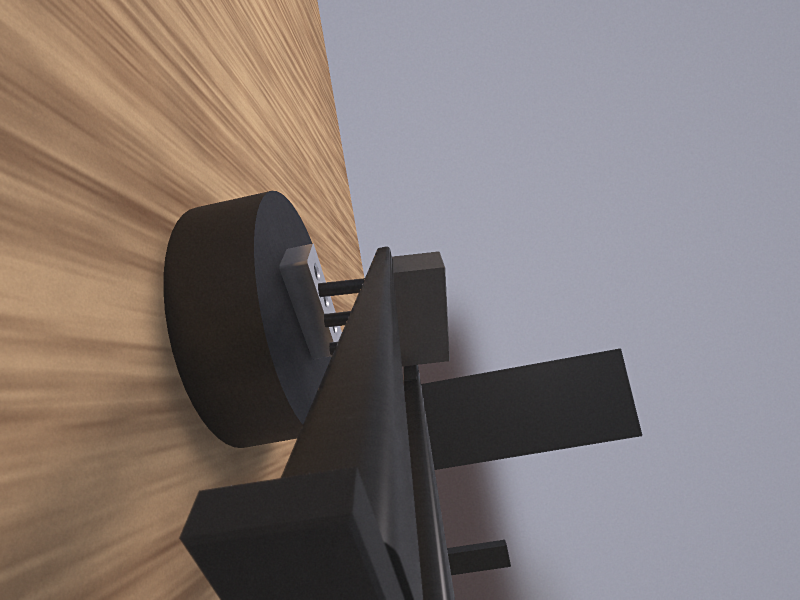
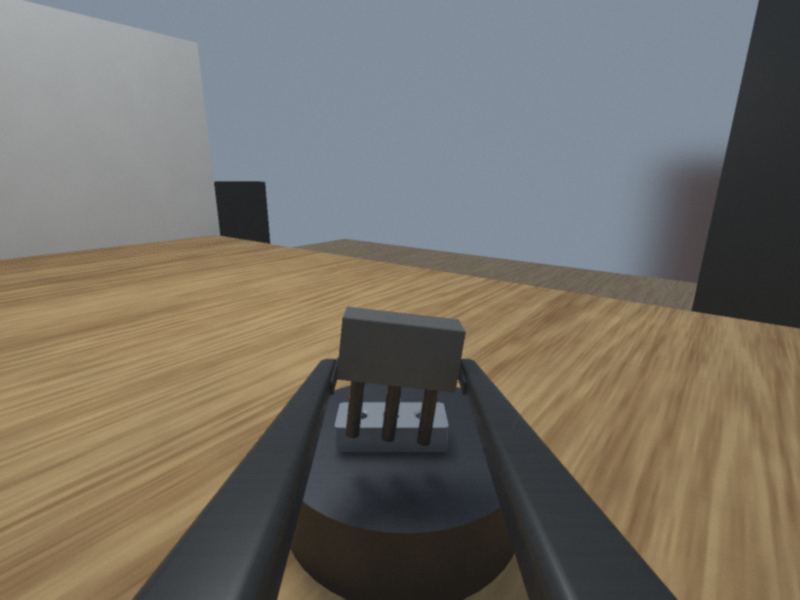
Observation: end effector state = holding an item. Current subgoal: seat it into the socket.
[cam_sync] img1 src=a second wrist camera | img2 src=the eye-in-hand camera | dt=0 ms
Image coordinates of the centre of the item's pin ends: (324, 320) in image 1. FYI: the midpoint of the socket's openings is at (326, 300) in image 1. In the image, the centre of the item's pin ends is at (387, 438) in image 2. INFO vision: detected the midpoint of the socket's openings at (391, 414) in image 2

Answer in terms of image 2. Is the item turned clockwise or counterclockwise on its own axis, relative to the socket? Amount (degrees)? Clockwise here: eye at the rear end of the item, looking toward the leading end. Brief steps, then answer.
Across its leading end, its midline runs from (345, 433) to (429, 442)
Matched to the socket, that would run from (345, 433) to (429, 442)
So it's rolled about 0°
So: 0°

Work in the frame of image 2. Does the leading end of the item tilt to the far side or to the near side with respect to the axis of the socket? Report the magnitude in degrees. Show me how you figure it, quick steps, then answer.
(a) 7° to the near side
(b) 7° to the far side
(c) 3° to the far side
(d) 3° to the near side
Leading end at (387, 438)
30 mm back along its center line: (399, 354)
If it were straight, that would be at (387, 355)
The difference has a component of 1.9 px to the far side
At about 1.3 px/mm, that's 1.9 / 1.3 = 1.5 mm
Its rear end leans asin(1.5 / 30) = 3° that way, so its leading end points to the near side
So: d

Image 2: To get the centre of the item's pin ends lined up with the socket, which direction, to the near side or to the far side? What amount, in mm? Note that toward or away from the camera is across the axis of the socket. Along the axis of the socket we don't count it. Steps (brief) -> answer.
Image 2: leading end at (387, 438), socket at (391, 414)
Image 1: leading end at (324, 320), socket at (326, 300)
Let g be the gap along the axis, d the offset away from image 2's camera, and s the offset to the right in image 2
s ≈ -1.3 mm
In image 2 it looks -7.7 mm out along the axis: 0.85 g + 0.53 d = -7.7
In image 1 it looks 6.9 mm across the axis (down is positive): -0.46 d + 0.89 s = 6.9
Solving: g = 1.9 mm, d = -17.5 mm
So: 17.5 mm to the far side

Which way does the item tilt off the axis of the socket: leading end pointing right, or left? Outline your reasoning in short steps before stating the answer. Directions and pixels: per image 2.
Leading end at (387, 438)
30 mm back along its center line: (399, 354)
If it were straight, that would be at (387, 355)
The difference has a component of 11.4 px right
At about 3.16 px/mm, that's 11.4 / 3.16 = 3.6 mm
Its rear end leans asin(3.6 / 30) = 7° that way, so its leading end points left
So: left
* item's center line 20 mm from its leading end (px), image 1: (382, 314)
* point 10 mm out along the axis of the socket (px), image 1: (351, 295)
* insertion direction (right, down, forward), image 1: [-0.98, 0.19, 0.09]
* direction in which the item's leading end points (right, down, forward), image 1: [-0.99, 0.11, -0.01]
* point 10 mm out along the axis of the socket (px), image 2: (391, 390)
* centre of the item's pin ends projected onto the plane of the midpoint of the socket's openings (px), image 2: (387, 443)
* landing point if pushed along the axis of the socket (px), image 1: (319, 321)

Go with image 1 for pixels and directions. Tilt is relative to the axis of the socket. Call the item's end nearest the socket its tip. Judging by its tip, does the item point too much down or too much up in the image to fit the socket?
up

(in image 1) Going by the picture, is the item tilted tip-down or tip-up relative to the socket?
tip-up
